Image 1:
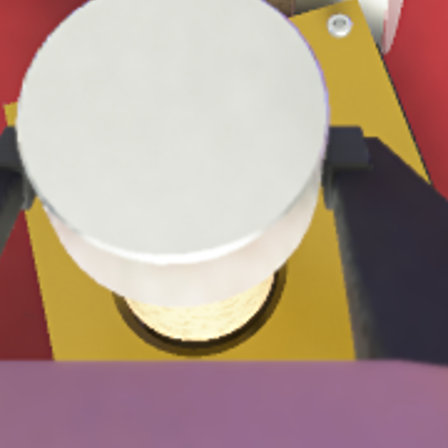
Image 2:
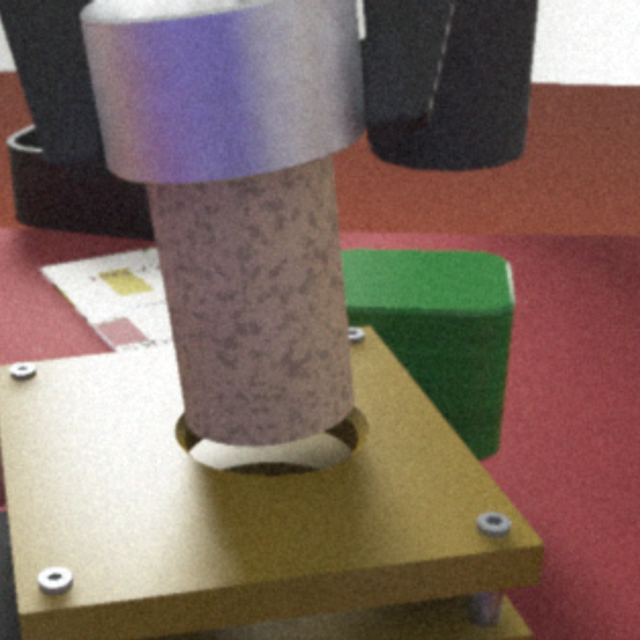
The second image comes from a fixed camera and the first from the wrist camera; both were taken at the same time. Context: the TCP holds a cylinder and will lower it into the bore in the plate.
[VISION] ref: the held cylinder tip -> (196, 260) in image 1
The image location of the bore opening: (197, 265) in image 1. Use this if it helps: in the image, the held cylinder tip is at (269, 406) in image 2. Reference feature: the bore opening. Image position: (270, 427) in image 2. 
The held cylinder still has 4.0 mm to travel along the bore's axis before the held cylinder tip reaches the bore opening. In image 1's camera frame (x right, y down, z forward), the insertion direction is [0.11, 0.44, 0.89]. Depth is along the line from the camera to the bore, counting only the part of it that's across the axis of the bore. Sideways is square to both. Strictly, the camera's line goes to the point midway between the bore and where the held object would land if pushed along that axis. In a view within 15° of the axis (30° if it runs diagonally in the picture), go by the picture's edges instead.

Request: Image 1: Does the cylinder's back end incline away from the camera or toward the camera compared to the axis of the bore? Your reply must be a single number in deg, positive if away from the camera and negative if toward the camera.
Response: -3

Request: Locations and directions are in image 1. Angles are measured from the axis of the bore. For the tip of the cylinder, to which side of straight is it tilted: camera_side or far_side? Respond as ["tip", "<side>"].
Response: ["tip", "far_side"]

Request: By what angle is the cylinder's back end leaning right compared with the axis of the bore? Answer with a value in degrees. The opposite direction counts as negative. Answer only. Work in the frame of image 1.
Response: 6

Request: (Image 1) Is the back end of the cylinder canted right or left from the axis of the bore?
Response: Right
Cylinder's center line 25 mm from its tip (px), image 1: (189, 215)
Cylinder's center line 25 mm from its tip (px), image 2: (250, 265)
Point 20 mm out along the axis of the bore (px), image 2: (270, 317)
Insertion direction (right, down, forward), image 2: [0.04, 0.86, 0.50]
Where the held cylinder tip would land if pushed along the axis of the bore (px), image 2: (269, 427)
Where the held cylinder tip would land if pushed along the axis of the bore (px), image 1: (199, 266)
